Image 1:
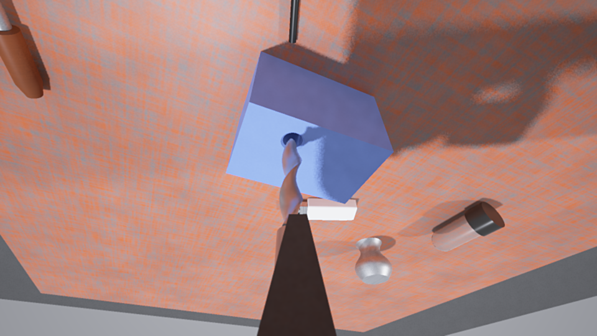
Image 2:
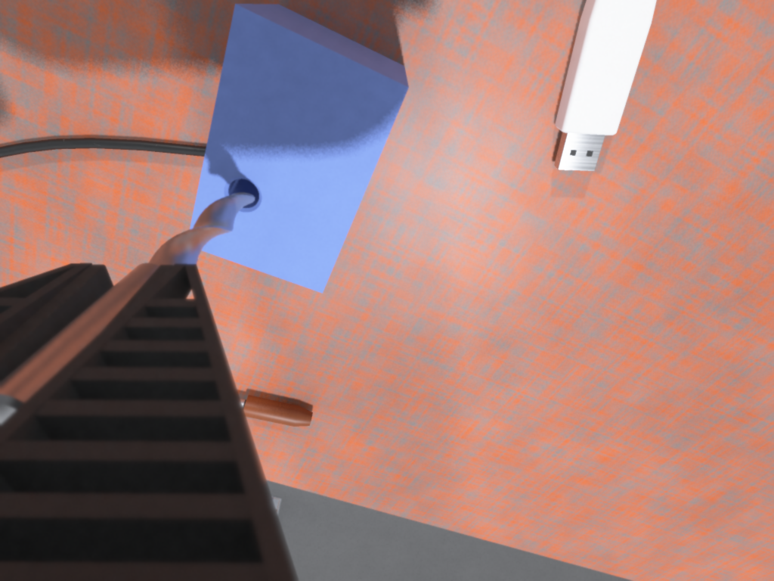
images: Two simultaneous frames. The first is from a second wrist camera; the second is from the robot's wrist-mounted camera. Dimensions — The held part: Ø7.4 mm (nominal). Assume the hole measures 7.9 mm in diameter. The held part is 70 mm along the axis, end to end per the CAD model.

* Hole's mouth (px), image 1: (292, 141)
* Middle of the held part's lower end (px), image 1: (292, 146)
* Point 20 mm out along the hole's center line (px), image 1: (291, 181)
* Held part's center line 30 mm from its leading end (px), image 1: (290, 206)
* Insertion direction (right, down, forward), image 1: [0.00, -0.73, 0.69]
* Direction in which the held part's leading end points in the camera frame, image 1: [0.00, -0.66, 0.75]
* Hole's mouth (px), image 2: (243, 194)
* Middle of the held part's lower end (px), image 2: (241, 199)
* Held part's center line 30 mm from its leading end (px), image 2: (181, 255)
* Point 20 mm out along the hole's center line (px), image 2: (216, 228)
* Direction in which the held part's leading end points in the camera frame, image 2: [0.10, -0.54, 0.84]
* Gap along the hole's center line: 0.0024 m
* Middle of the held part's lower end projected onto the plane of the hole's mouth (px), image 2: (243, 195)
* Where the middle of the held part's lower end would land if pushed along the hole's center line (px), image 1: (292, 142)
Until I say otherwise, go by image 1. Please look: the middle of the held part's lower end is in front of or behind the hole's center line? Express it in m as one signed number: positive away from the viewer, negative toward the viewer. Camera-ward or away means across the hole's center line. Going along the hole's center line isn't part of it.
0.0002
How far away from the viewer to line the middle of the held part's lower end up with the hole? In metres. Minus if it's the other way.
-0.0002
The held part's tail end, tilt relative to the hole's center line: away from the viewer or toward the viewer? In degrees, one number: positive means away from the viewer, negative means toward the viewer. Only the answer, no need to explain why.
-5
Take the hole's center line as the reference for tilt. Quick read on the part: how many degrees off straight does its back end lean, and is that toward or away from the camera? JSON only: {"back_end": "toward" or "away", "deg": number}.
{"back_end": "toward", "deg": 5}
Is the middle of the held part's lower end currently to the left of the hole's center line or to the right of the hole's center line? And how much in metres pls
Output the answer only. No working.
Left, 0.0001 m
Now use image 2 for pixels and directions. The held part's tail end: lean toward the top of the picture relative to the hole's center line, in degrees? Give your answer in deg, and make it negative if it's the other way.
0
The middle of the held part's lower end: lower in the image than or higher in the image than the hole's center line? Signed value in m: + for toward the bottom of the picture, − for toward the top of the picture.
0.0001
